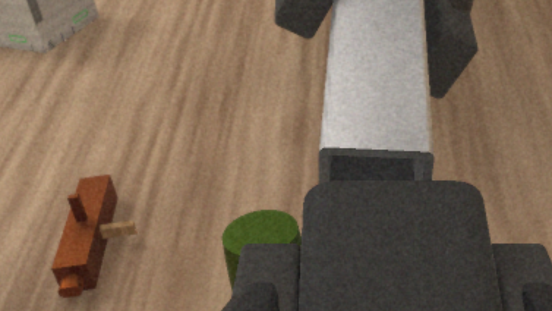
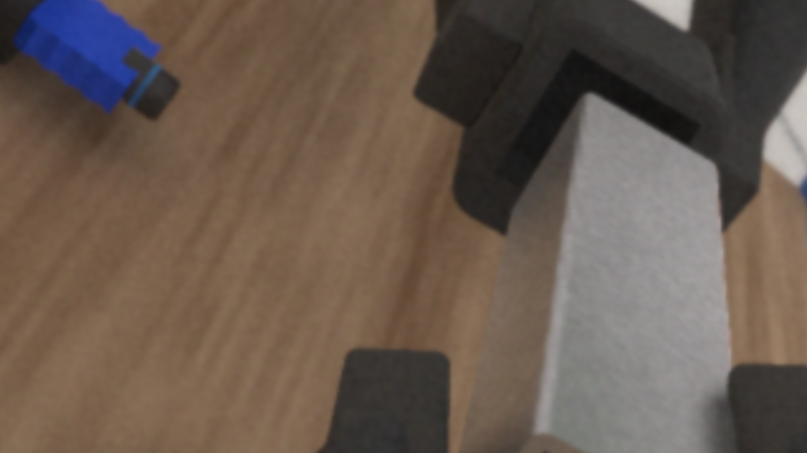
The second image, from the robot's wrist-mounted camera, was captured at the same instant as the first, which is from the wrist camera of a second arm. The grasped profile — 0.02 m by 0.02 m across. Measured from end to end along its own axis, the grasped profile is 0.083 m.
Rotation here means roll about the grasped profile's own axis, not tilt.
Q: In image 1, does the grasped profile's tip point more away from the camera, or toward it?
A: toward

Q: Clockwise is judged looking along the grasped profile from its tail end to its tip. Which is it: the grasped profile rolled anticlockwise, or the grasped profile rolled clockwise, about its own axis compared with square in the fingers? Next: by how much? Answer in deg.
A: clockwise, 27°
